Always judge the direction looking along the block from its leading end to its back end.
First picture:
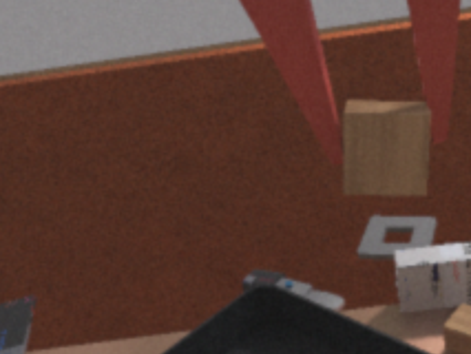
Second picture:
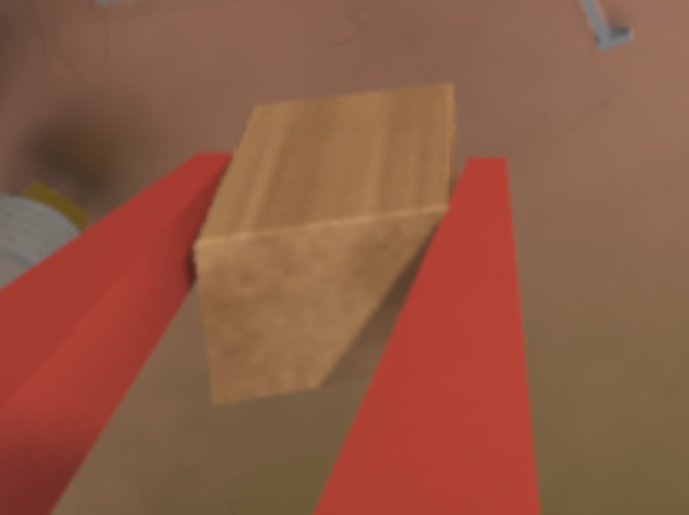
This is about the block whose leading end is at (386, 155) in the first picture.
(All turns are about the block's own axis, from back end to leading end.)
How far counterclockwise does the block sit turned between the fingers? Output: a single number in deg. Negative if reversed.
-13.3

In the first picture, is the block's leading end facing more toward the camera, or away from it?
toward
